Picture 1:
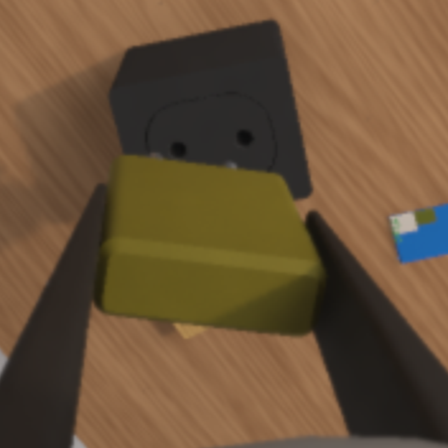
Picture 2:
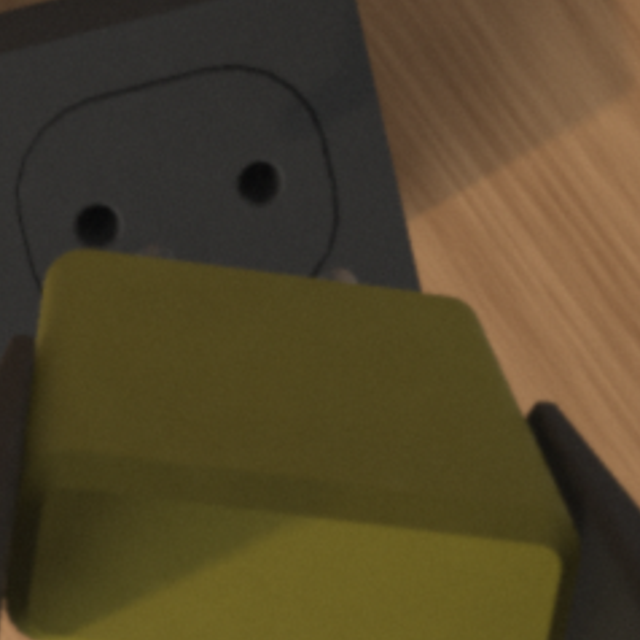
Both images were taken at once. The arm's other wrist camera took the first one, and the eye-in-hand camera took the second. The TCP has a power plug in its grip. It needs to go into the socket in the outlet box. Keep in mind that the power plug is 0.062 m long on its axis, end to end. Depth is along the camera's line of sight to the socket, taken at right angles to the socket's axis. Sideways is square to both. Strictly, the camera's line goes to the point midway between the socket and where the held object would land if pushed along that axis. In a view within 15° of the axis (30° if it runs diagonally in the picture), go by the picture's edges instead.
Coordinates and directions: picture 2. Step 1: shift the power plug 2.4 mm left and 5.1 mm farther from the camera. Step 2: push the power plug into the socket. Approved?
No. That move goes the wrong way. Swing the power plug's tail end 8° right and 2° closer to the camera, pivoting on its tip. Turn it 21° counterclockwise, as seen from its tail end. Shift the power plug 2.4 mm left and 5.1 mm closer to the camera. Then guide it straight in.
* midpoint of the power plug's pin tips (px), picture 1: x=191, y=164
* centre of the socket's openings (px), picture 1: x=210, y=144
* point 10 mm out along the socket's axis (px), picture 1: x=209, y=161
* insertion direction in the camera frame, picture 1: [0.07, -0.29, 0.95]
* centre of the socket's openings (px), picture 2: x=179, y=204
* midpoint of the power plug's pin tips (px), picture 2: x=245, y=274
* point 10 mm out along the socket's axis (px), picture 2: x=191, y=225
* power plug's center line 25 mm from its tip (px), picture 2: x=261, y=375
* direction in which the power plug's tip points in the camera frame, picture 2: [-0.03, -0.19, 0.98]
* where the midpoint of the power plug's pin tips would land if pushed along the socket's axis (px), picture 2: x=220, y=232
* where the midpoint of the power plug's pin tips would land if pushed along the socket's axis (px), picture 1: x=194, y=133
